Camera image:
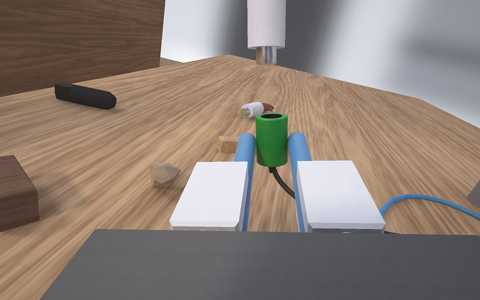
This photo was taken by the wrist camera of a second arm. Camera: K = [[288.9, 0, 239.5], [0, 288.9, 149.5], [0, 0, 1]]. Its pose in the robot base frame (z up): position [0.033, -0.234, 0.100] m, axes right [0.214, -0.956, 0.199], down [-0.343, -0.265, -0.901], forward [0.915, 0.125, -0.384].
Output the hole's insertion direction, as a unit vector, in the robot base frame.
[-0.01, -0.26, -0.97]

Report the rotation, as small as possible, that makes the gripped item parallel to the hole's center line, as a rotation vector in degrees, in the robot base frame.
[-1, -5, 1]

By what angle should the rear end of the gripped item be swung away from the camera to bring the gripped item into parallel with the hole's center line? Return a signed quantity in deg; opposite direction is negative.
-5

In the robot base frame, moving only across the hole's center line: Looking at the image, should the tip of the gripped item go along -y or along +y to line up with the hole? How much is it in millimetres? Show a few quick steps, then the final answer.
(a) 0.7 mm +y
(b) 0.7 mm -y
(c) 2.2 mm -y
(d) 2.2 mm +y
Move right ≈ 2.1 mm, along [0.12, -0.96, 0.25]
Move farther from the camera ≈ -1.6 mm, along [0.99, 0.12, -0.04]
y: 2.1 × -0.96 + -1.6 × 0.12 = -2.2 mm
Answer: c
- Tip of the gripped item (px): [266, 64]
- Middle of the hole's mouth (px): [271, 116]
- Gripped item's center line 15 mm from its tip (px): [266, 30]
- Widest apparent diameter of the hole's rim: 21 px
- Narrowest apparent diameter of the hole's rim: 5 px
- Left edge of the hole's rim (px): [260, 116]
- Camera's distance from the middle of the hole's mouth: 14.4 cm
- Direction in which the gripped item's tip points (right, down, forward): [0.02, 0.97, 0.24]

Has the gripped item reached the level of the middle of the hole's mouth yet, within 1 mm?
No
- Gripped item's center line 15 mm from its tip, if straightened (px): [265, 30]
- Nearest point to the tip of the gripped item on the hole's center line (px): [270, 64]
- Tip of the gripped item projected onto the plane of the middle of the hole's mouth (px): [267, 115]
